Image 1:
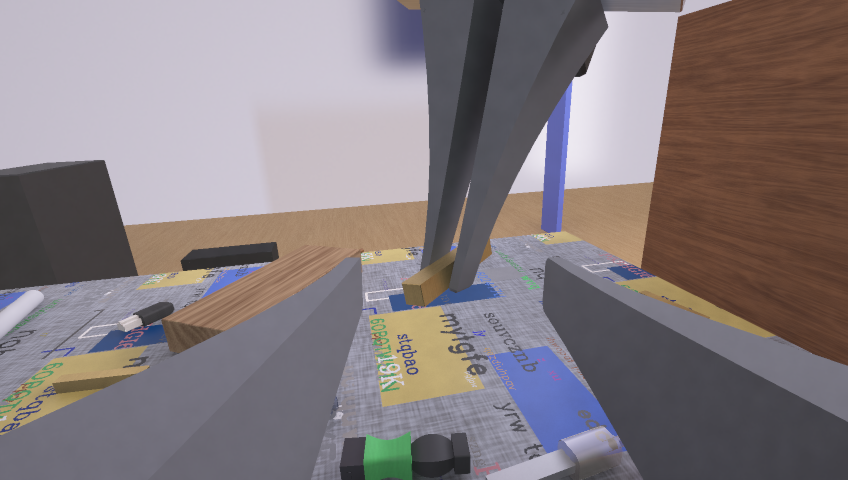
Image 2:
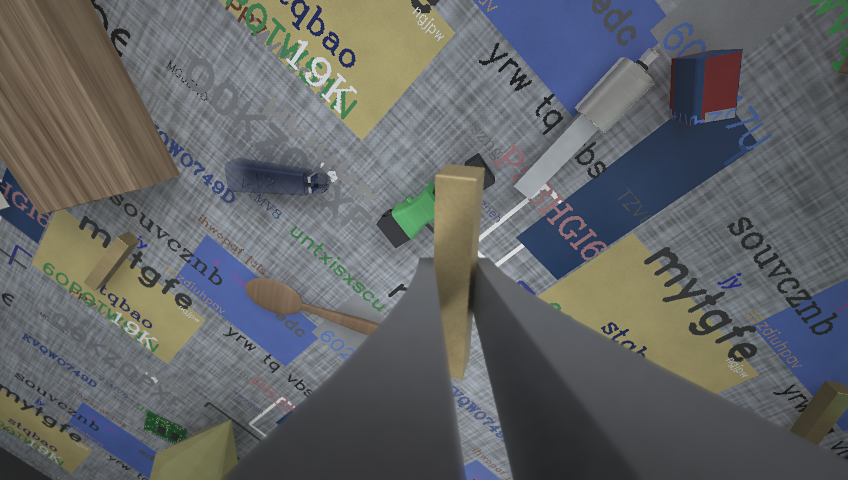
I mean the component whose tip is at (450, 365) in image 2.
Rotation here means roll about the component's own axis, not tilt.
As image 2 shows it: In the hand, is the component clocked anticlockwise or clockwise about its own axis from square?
clockwise

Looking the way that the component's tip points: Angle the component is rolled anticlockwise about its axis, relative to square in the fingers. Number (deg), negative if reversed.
-18.7
